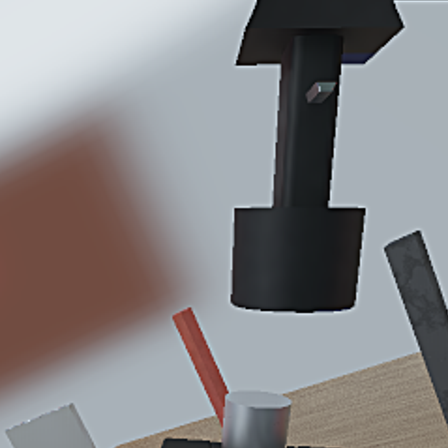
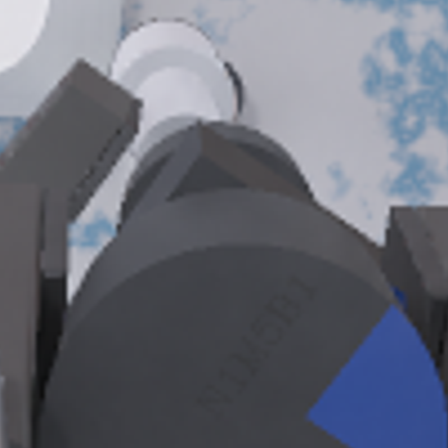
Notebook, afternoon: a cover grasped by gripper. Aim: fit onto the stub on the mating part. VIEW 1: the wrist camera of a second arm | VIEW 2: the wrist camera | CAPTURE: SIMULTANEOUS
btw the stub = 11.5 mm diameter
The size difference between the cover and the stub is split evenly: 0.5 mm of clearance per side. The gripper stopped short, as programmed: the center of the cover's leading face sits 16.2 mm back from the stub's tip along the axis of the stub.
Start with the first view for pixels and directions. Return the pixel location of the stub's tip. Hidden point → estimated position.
(258, 399)

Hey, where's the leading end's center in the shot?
(291, 305)

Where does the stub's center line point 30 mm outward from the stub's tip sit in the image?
(278, 213)

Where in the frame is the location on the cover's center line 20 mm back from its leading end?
(301, 169)

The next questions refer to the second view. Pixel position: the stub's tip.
(185, 164)

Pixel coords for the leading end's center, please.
(215, 215)

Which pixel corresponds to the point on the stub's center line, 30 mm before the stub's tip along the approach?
(196, 218)

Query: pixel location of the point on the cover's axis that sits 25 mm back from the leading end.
(221, 264)

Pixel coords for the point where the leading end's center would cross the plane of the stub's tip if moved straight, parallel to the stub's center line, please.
(207, 186)

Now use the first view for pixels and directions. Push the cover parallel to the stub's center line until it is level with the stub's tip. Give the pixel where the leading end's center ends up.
(280, 401)
